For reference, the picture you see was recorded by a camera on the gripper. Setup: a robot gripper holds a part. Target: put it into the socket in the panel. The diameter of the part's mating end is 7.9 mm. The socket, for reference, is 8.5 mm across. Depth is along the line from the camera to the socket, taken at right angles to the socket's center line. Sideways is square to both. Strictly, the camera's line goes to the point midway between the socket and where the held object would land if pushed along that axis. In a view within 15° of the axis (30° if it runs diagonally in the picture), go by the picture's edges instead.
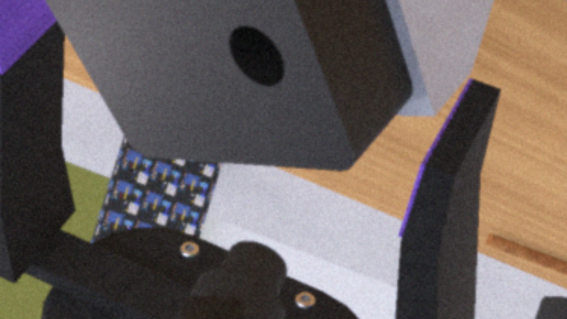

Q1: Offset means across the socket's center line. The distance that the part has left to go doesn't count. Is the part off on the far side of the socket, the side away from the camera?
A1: Yes

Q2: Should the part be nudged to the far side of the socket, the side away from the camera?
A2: No

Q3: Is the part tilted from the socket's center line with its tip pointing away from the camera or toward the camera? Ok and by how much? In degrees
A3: away, 6 deg

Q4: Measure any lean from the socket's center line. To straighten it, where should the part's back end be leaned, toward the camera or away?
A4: It should be leaned away from the camera.

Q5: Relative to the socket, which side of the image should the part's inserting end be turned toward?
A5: Right

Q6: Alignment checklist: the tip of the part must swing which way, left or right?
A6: right

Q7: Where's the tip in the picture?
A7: (259, 260)

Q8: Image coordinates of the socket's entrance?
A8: (256, 56)

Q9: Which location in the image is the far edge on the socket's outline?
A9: (244, 73)

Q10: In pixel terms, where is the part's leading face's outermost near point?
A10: (272, 247)

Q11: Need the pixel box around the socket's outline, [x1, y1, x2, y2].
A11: [229, 25, 284, 86]

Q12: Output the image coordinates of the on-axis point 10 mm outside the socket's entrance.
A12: (208, 105)

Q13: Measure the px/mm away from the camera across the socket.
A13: 5.2

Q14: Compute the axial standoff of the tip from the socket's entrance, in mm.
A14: 17.3 mm

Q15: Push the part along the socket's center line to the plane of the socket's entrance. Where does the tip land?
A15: (333, 173)
